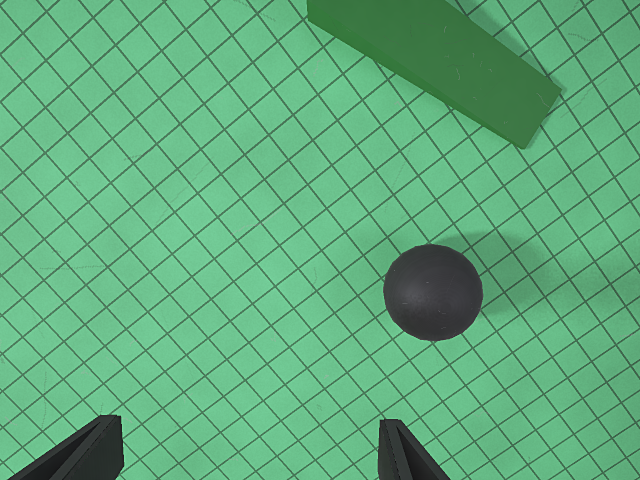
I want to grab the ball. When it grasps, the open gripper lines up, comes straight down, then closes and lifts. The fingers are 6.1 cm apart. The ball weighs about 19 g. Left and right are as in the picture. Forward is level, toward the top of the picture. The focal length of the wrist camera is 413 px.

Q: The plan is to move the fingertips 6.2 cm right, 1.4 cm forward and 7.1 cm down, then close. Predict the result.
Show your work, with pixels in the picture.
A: Open fingertips: (357, 294) and (507, 297)
Their height above the table: 2.3 cm
Way in: clear.
The fingers overlap it by 1.7 cm from their tips.
Width at the pads: 3.8 cm
Once gripped, the pads press on it about 10° from head-on.
Weight: about 19 g
Center of mass: (431, 291), 0.1 cm horizontally from the middle of where it's gripped
The pads can hold that.
Answer: It's held firmly, and lifts cleanly.

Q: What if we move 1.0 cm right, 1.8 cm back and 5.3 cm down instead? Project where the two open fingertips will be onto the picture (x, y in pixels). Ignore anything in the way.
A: (220, 393) and (383, 395)

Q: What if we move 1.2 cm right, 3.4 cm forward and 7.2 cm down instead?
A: (231, 246) and (384, 249)

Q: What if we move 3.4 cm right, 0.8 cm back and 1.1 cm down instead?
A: (269, 439) and (495, 443)
